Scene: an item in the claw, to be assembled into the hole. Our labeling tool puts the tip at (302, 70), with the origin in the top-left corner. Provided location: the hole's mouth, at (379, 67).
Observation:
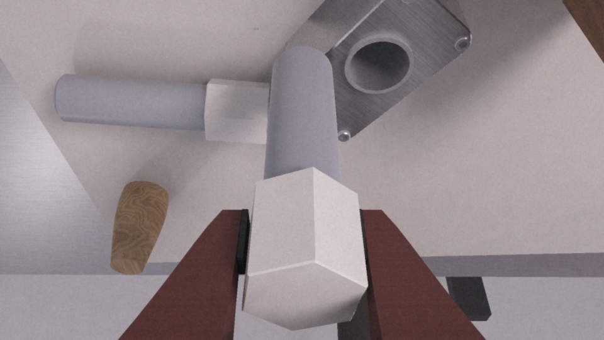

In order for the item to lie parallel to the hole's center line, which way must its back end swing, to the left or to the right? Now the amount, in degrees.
Left, 1 deg
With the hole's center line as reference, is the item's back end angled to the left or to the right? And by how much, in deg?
Right, 1 deg
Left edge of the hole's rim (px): (348, 70)
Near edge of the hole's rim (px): (378, 41)
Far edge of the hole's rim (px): (379, 90)
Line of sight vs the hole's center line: 38 deg
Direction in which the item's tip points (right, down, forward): [0.00, -0.70, 0.72]
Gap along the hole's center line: 1.2 mm
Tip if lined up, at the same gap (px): (379, 68)
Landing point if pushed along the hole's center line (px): (302, 68)
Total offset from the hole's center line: 33.7 mm
